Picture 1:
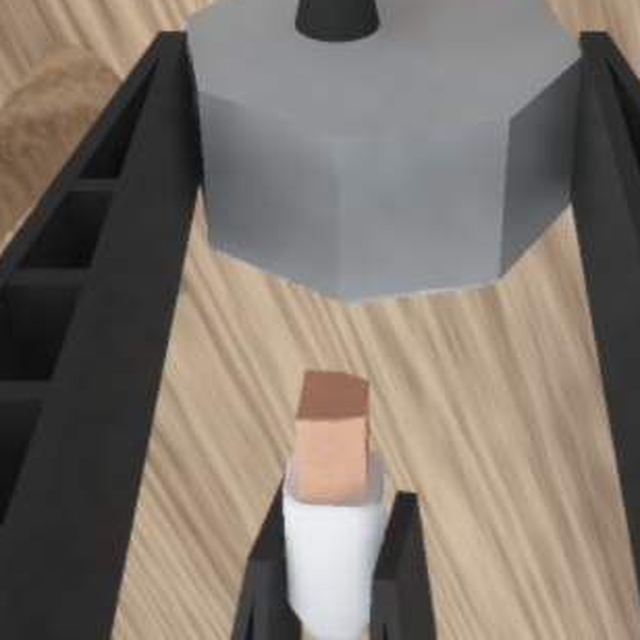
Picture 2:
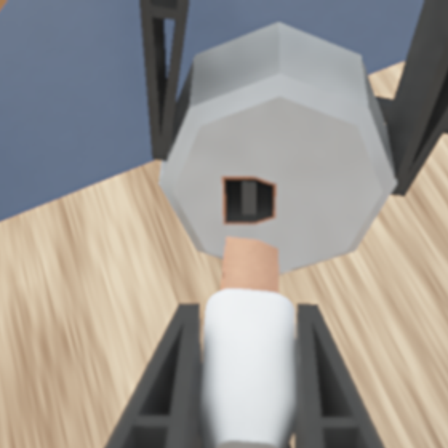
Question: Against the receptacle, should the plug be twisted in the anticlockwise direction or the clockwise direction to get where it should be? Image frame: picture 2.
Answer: anticlockwise
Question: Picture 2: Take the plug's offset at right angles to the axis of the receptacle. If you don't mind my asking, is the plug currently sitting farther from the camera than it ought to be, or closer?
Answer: closer
